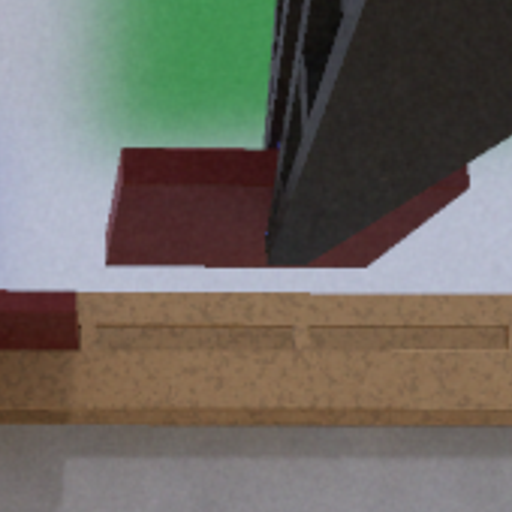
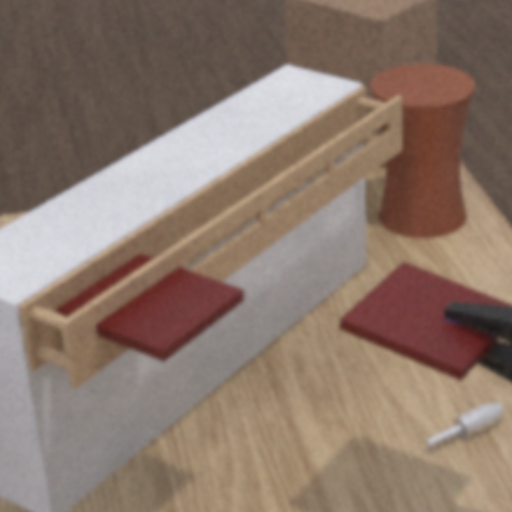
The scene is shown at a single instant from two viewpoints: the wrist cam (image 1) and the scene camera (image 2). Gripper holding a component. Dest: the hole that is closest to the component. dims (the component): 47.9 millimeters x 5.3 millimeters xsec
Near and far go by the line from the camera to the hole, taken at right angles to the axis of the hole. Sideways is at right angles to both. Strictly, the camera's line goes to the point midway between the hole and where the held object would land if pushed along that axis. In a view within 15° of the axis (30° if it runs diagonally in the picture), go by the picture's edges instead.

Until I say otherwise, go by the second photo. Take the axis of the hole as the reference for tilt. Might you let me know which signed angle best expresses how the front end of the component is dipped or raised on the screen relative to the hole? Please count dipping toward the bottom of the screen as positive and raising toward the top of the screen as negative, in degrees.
-4°
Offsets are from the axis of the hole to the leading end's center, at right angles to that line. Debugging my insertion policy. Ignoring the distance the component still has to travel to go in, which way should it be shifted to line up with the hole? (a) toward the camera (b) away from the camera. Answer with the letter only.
a
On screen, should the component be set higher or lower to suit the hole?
higher
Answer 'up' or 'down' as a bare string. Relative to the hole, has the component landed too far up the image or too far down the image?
down
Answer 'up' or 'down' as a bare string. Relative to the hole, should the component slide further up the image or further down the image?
up
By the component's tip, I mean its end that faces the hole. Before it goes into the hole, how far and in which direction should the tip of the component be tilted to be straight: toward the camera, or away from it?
5° away from the camera
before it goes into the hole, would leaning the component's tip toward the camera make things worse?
yes
